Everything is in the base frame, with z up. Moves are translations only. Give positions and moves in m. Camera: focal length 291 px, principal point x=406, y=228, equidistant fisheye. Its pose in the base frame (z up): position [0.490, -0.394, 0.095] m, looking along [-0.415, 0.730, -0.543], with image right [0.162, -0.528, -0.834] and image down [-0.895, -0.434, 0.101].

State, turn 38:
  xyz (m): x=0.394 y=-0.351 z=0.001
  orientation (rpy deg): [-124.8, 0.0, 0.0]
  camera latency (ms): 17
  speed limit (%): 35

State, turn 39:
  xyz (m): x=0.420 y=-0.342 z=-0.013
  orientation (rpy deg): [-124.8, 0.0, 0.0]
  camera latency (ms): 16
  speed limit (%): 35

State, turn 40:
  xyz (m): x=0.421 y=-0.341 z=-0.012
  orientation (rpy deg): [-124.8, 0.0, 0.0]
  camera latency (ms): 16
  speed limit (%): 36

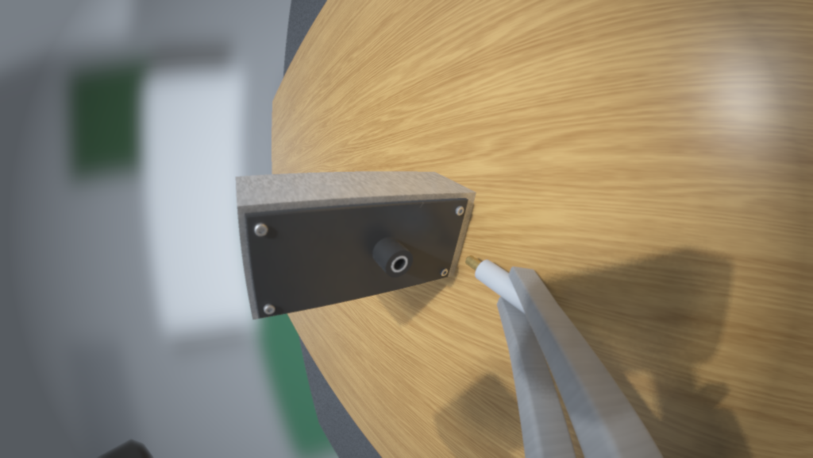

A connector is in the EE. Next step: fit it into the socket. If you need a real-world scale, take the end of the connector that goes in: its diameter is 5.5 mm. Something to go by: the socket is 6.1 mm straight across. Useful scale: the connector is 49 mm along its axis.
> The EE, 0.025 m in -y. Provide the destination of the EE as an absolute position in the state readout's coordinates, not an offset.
x=0.421 y=-0.366 z=-0.012
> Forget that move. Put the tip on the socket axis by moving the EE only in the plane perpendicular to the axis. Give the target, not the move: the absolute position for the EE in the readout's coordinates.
x=0.426 y=-0.341 z=0.031
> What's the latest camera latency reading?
16 ms
